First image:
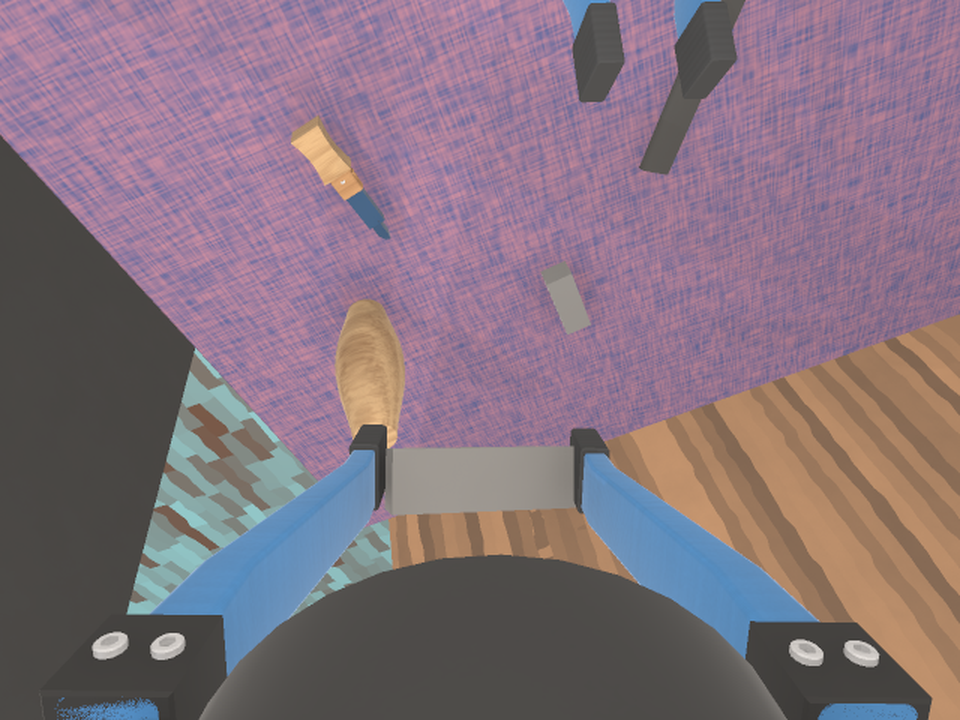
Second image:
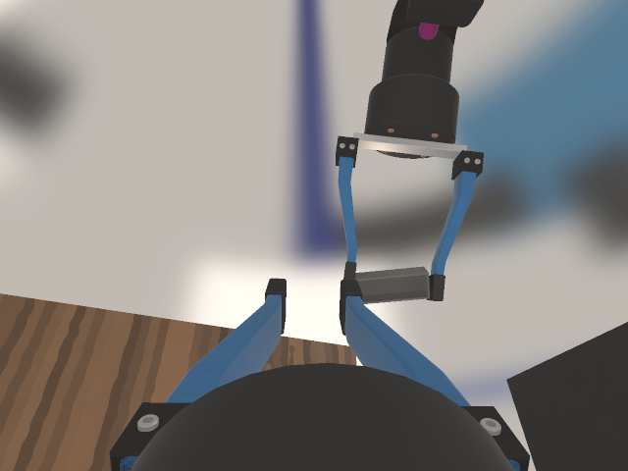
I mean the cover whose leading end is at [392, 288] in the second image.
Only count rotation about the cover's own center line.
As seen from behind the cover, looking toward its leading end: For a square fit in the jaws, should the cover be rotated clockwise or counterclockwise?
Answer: Counterclockwise

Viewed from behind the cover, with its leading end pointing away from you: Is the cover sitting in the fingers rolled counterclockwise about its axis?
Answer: No

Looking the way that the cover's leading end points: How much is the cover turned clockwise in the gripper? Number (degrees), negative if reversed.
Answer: 14
